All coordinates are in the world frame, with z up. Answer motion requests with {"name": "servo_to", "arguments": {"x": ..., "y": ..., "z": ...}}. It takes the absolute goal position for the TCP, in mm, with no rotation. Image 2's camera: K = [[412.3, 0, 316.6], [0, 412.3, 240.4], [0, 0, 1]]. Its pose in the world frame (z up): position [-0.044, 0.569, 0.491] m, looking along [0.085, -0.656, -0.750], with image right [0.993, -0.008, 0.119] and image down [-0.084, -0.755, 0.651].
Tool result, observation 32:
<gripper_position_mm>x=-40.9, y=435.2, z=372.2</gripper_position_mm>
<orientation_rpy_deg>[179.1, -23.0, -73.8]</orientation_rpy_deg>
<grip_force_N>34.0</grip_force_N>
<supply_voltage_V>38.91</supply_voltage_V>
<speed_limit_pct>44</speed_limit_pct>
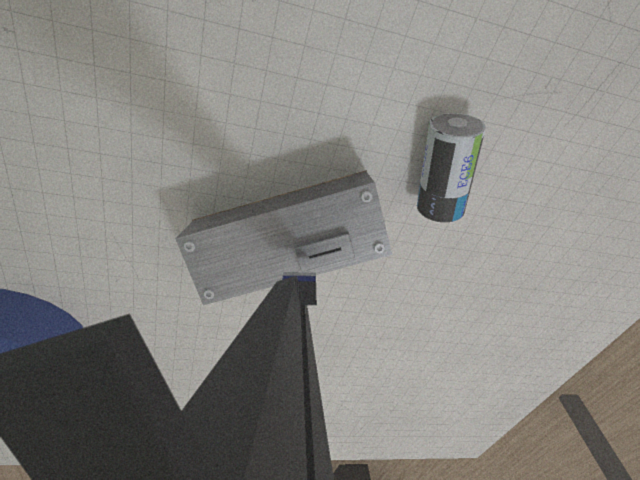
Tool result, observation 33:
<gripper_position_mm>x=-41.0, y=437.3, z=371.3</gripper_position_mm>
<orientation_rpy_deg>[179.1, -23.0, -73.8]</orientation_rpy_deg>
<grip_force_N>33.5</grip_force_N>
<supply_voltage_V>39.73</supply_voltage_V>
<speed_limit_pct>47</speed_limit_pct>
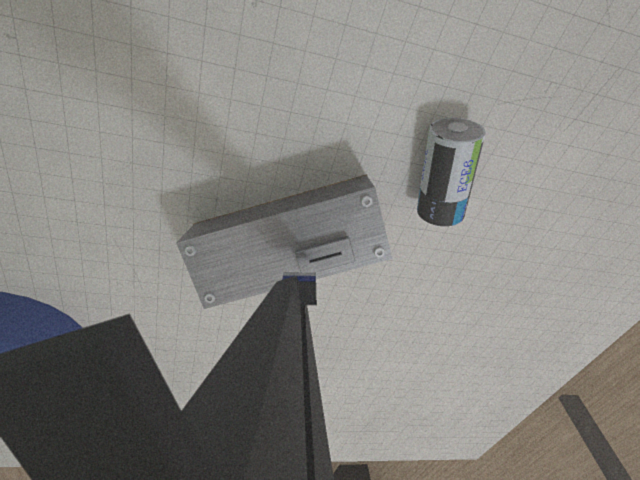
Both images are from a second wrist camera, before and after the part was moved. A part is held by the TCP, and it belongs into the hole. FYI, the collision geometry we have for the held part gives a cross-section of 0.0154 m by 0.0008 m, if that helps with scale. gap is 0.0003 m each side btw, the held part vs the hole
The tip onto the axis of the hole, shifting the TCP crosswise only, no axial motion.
{"name": "servo_to", "arguments": {"x": -28.5, "y": 441.9, "z": 370.7}}
